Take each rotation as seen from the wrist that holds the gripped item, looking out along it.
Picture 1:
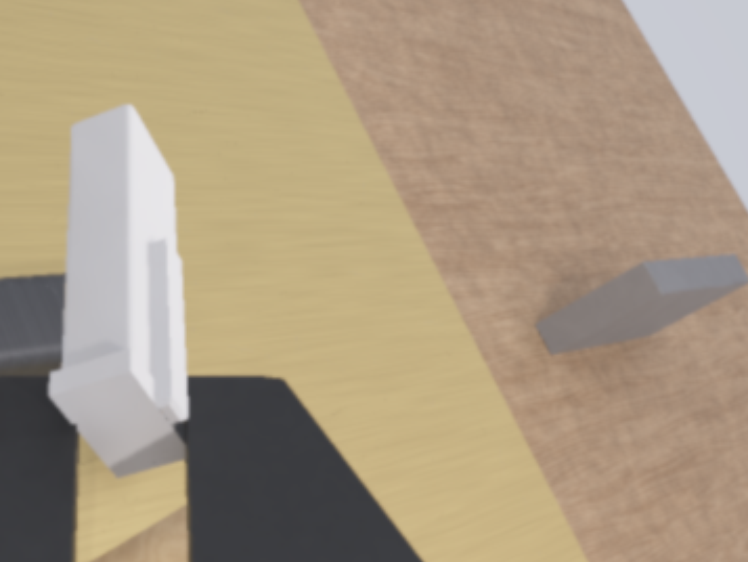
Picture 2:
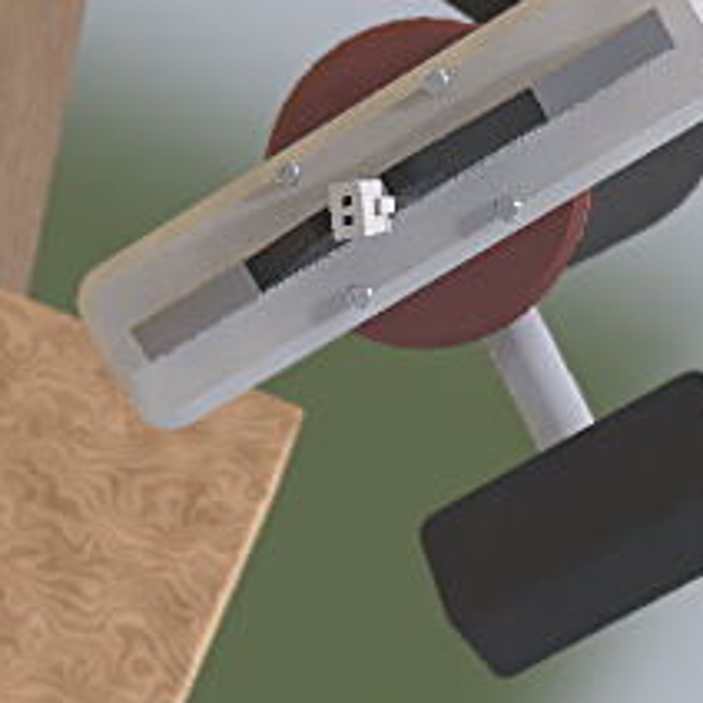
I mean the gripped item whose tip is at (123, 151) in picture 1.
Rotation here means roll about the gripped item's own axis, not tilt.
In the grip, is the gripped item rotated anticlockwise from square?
Yes
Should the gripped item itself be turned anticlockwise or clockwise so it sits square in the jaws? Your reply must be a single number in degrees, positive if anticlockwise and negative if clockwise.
-25
